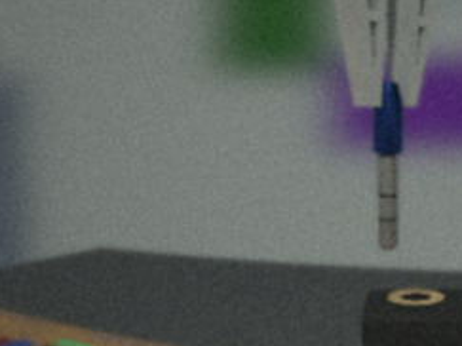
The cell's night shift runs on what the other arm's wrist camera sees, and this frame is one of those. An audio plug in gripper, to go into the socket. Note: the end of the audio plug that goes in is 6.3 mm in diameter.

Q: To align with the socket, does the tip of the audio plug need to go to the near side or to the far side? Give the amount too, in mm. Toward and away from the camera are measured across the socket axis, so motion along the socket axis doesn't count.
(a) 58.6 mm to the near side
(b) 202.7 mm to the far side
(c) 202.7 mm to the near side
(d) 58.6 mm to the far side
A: a
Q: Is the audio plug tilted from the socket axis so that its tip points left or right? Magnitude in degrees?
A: Left, 1°
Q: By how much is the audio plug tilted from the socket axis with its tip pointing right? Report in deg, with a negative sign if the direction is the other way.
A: -1
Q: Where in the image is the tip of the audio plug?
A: (388, 248)
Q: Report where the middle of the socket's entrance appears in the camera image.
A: (415, 297)
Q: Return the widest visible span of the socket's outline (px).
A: 31 px
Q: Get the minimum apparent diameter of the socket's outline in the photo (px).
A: 8 px
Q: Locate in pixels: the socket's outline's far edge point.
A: (415, 293)
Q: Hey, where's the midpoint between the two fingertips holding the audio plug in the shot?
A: (385, 106)
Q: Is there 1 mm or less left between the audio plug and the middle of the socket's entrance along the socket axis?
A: Yes
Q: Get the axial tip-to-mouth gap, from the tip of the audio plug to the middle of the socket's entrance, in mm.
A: 0.2 mm
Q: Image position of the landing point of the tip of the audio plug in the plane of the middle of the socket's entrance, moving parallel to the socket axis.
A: (388, 249)
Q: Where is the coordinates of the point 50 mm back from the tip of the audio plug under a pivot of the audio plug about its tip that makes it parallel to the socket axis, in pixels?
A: (387, 88)
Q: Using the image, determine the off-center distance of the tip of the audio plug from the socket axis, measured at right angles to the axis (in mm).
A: 59.0 mm
